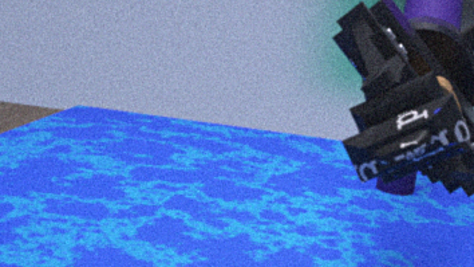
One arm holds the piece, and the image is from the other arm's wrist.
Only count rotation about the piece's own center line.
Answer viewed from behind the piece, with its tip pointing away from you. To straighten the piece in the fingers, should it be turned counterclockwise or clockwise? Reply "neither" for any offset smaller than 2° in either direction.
Clockwise
